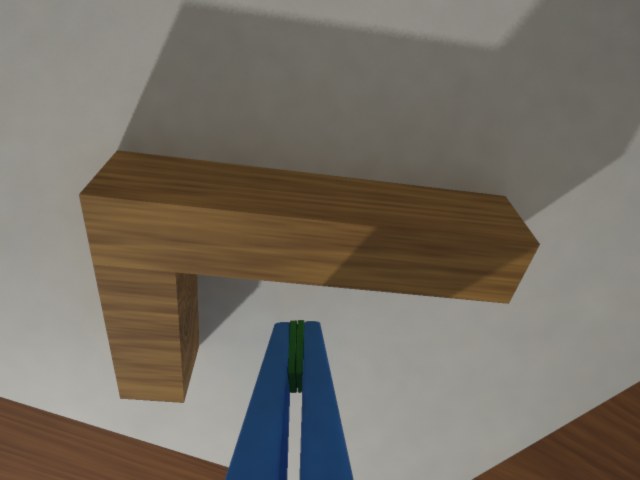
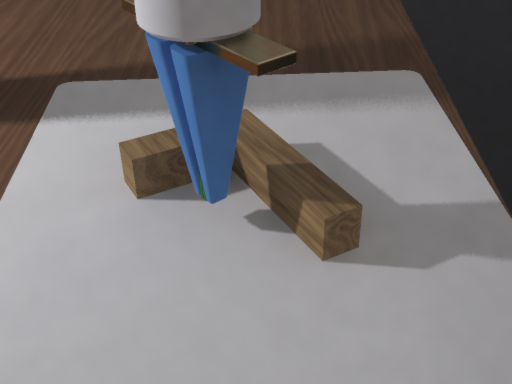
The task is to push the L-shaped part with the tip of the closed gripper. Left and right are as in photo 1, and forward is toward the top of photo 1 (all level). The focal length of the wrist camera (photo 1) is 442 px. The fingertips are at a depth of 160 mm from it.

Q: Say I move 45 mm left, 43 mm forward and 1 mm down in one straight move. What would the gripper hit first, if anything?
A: The L-shaped part
